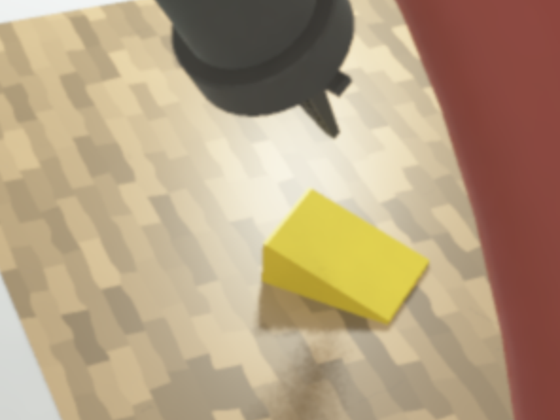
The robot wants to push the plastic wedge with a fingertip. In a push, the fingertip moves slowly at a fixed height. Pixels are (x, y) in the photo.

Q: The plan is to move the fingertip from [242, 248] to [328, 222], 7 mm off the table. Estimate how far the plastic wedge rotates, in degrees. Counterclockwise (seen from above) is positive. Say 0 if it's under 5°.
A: -18
